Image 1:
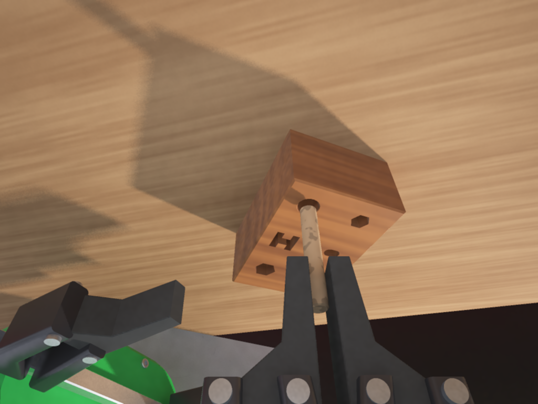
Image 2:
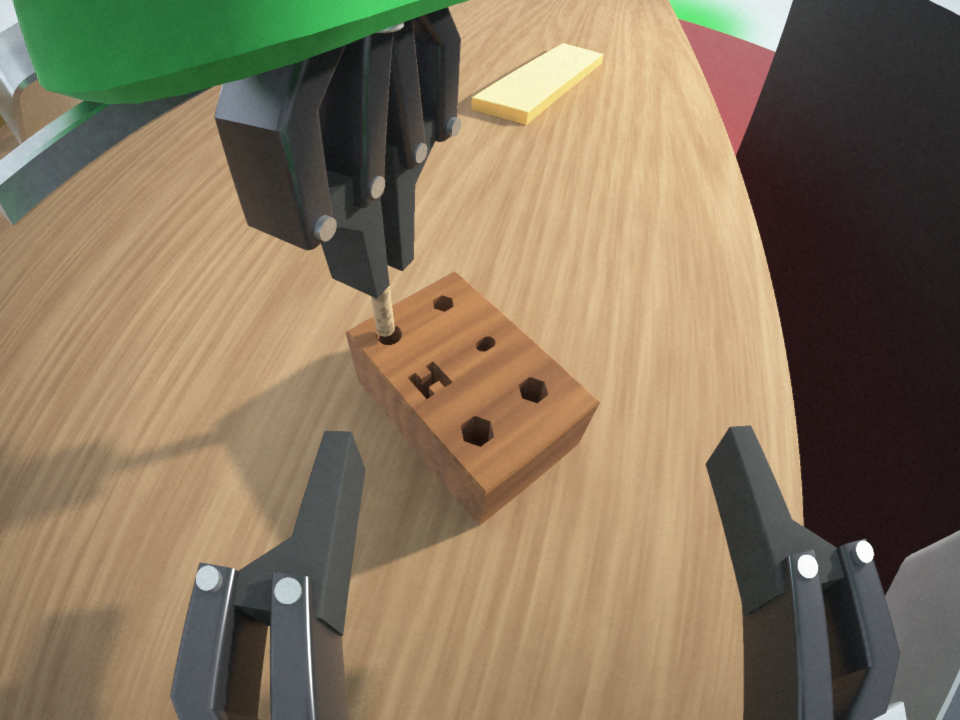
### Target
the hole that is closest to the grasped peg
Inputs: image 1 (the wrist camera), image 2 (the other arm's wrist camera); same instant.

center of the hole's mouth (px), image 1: [308, 207]
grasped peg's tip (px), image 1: [307, 209]
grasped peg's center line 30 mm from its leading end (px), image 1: [316, 289]
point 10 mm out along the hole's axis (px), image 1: [310, 229]
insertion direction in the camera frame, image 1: [0.00, -0.72, 0.69]
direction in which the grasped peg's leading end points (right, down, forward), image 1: [0.00, -0.72, 0.69]
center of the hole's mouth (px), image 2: [389, 334]
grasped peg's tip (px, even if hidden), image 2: [385, 330]
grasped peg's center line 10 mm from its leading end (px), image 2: [382, 308]
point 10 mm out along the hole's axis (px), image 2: [385, 312]
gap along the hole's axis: 2.0 mm
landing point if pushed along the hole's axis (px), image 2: [386, 334]
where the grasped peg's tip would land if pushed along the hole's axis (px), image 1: [307, 205]

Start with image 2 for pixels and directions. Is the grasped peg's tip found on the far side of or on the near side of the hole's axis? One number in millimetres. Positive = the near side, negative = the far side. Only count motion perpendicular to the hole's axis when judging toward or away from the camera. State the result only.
-0.2

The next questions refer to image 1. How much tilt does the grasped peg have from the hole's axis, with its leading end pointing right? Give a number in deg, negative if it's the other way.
0.1
